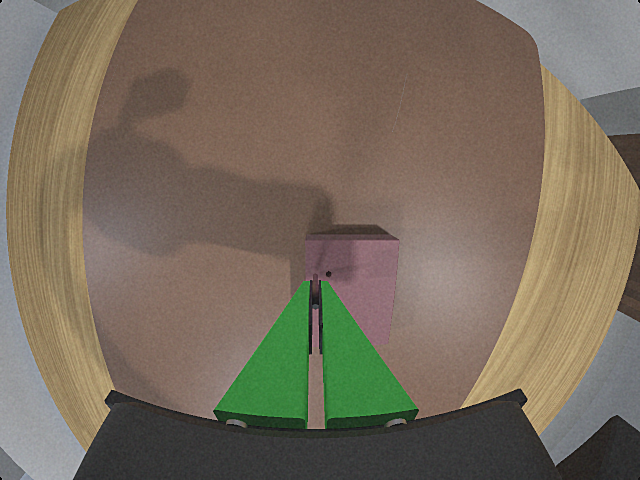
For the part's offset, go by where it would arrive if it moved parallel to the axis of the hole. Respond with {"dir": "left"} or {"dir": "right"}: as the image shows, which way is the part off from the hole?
{"dir": "left"}
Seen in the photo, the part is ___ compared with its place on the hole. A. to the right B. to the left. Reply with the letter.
B
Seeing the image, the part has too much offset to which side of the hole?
The left
